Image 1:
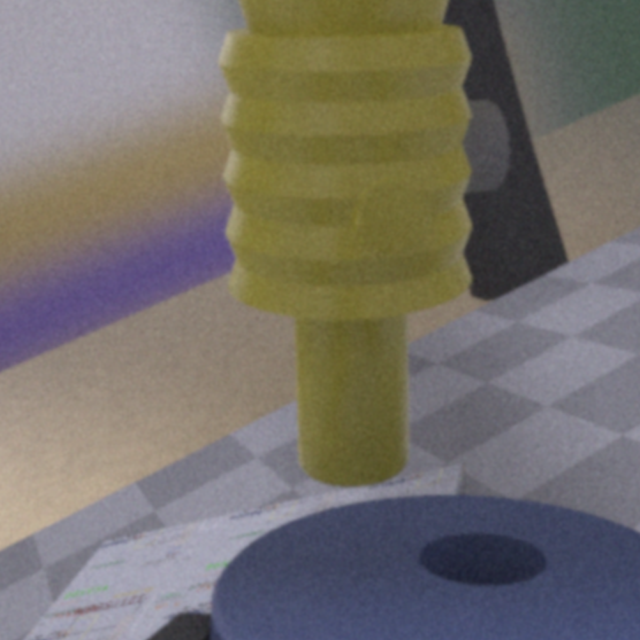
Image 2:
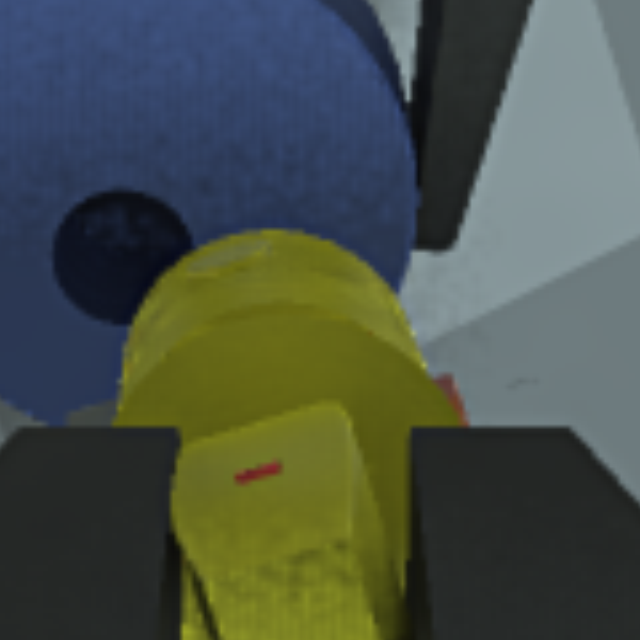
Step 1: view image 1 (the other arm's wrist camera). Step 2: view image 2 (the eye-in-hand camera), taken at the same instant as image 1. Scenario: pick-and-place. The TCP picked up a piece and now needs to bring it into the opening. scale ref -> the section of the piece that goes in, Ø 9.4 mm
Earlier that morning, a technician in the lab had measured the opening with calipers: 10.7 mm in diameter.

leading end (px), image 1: [354, 461]
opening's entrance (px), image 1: [482, 557]
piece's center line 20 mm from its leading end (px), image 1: [349, 230]
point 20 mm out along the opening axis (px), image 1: [485, 317]
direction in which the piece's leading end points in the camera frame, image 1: [0.01, 0.98, 0.19]
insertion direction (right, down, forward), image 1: [-0.01, 1.00, 0.02]
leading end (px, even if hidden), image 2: [265, 327]
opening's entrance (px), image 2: [123, 258]
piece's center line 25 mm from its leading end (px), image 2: [275, 408]
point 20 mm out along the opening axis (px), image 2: [106, 358]
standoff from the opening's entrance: 7.4 mm
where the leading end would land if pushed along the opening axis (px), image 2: [266, 291]
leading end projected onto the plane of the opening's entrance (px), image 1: [353, 548]
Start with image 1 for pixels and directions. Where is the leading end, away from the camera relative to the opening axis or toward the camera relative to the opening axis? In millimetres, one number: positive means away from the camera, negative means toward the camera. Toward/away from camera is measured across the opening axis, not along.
1.4
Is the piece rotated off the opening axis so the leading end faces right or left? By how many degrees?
right, 1°
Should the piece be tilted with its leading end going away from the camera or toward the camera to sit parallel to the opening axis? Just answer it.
toward
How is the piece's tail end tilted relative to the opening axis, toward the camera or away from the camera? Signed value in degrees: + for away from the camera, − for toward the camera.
-10
